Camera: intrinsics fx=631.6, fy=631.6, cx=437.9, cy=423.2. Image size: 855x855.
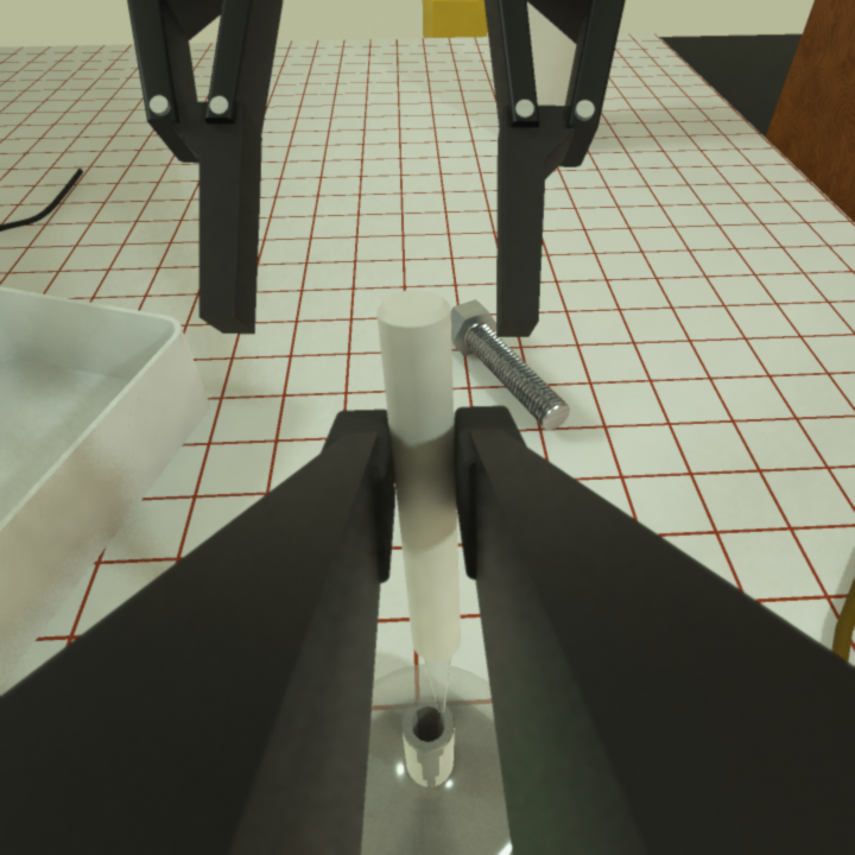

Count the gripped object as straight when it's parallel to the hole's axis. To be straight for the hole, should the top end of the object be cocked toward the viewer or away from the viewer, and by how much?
Toward the viewer, 9°
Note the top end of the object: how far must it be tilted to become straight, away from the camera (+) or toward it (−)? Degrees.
-9°
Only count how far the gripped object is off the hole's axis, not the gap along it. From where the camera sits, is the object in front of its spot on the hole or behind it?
behind
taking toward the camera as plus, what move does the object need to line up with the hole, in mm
+0.7 mm
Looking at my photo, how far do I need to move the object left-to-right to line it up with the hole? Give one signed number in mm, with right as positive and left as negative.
-3.2 mm
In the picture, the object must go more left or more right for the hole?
More left
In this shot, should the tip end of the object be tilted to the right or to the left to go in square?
It should be tilted to the left.
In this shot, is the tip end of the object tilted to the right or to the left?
It's tilted to the right.
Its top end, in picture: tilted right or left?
left
